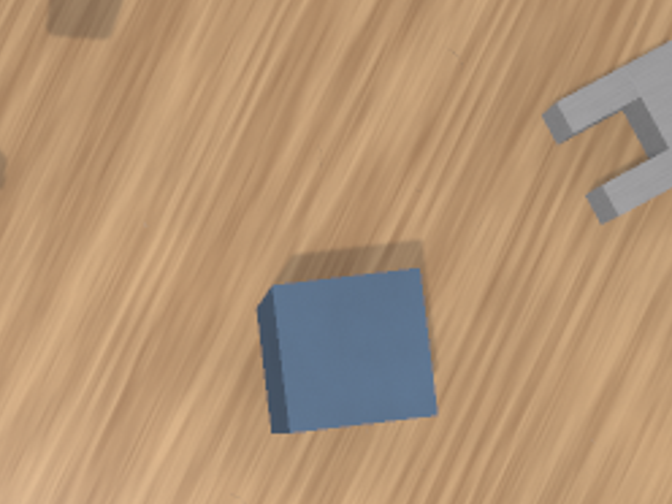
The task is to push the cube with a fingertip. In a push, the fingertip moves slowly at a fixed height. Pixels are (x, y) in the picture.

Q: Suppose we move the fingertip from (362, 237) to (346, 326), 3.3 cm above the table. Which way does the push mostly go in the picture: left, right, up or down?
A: down

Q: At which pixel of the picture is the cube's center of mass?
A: (339, 357)

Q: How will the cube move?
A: It slides along with almost no turn.
